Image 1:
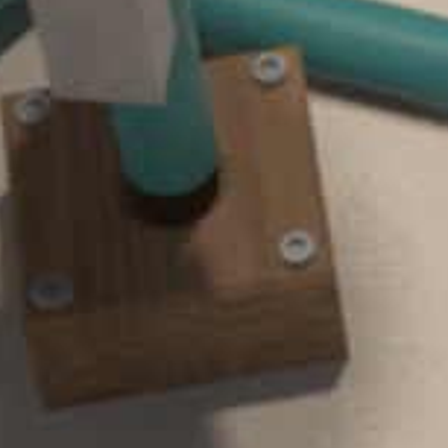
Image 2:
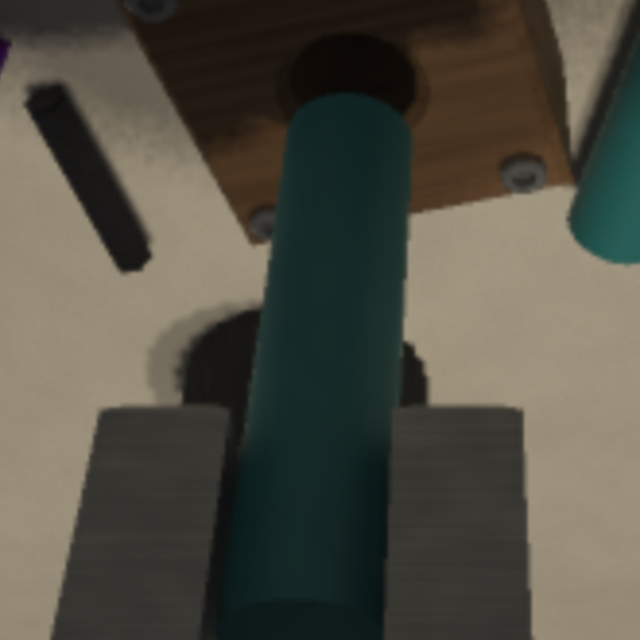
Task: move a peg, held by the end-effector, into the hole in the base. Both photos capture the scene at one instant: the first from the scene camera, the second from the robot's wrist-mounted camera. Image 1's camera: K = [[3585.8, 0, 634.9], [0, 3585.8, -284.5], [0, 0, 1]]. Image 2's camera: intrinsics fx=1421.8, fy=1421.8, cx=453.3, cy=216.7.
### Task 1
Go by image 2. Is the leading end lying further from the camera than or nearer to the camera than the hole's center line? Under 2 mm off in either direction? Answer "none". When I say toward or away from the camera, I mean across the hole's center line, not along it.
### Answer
none

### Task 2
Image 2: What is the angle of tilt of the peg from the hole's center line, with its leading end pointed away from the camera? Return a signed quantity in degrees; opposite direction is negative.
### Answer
0
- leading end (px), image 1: (170, 153)
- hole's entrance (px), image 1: (169, 179)
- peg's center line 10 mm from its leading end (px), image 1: (163, 120)
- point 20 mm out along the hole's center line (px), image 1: (155, 111)
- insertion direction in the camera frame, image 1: [0.01, 0.63, 0.78]
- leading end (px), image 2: (349, 141)
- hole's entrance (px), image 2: (352, 92)
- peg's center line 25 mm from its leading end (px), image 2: (334, 299)
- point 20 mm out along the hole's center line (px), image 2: (343, 207)
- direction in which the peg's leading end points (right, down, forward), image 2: [0.01, -0.71, 0.70]
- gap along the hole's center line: 8 mm
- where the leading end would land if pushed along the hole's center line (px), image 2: (353, 98)
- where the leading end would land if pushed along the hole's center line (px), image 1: (176, 180)
